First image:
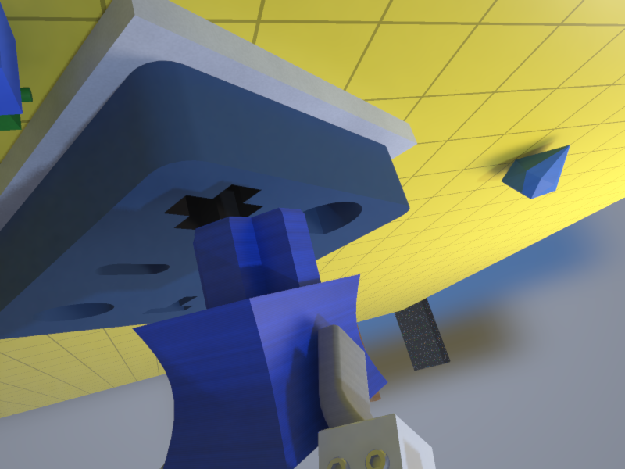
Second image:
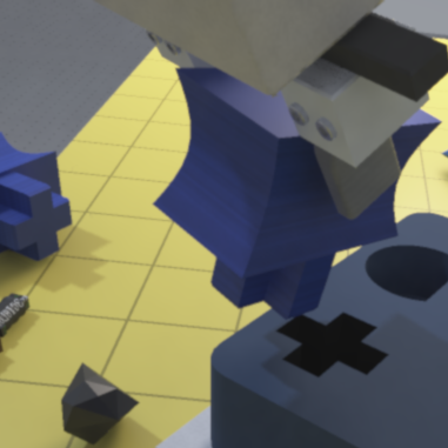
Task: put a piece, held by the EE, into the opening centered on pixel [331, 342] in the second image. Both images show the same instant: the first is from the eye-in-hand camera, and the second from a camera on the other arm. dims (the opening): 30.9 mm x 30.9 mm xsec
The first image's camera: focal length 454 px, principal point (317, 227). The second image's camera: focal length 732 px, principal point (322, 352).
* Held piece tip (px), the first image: (246, 223)
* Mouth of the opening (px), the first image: (216, 209)
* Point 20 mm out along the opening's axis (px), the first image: (230, 267)
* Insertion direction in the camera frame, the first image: [-0.28, -0.91, 0.31]
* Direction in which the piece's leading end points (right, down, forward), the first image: [-0.24, -0.96, 0.13]
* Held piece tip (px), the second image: (264, 286)
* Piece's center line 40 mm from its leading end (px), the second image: (303, 151)
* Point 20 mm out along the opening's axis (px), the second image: (339, 282)
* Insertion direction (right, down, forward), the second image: [-0.09, 0.80, 0.60]
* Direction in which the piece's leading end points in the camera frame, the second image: [-0.28, 0.77, 0.57]
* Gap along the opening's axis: 14.3 mm
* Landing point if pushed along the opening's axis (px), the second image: (262, 328)
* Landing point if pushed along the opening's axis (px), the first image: (235, 178)

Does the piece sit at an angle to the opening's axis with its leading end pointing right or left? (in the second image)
Left

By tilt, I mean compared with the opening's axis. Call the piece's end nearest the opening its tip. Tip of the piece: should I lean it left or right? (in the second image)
Right.

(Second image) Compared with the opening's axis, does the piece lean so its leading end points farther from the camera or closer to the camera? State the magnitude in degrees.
Closer, 1°

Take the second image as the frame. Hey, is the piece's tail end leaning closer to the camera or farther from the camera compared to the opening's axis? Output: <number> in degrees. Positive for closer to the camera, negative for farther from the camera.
-1

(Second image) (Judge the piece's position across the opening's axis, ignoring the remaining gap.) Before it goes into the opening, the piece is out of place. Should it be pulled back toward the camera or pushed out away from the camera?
Pulled back

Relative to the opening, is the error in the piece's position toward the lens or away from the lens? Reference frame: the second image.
Away from the lens

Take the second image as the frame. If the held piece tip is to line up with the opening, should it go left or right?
Right

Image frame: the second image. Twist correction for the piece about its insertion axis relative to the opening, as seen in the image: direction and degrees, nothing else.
counterclockwise 10°

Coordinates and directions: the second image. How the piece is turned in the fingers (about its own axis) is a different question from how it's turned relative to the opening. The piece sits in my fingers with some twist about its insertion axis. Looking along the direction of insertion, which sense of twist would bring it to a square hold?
Clockwise

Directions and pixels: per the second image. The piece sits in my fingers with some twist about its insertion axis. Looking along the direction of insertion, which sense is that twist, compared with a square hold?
Counterclockwise

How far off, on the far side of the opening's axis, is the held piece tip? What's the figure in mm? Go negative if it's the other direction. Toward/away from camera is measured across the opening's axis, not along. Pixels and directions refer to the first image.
-18.9

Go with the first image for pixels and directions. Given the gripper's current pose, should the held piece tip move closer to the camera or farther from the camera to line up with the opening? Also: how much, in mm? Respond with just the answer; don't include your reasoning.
Farther, 18.9 mm
